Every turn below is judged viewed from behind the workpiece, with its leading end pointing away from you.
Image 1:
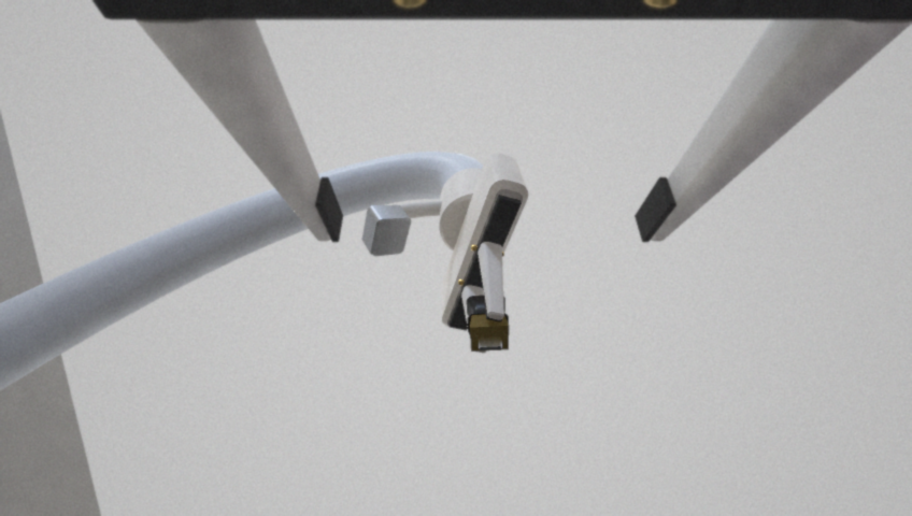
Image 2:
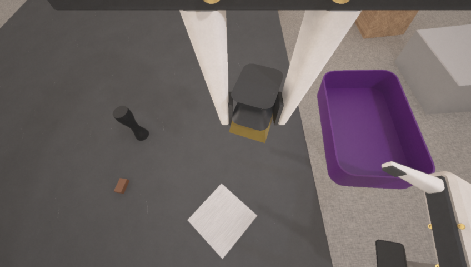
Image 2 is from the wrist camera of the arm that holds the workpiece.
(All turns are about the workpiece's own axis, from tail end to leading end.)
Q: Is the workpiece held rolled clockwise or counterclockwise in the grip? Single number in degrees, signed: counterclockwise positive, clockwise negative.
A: -20
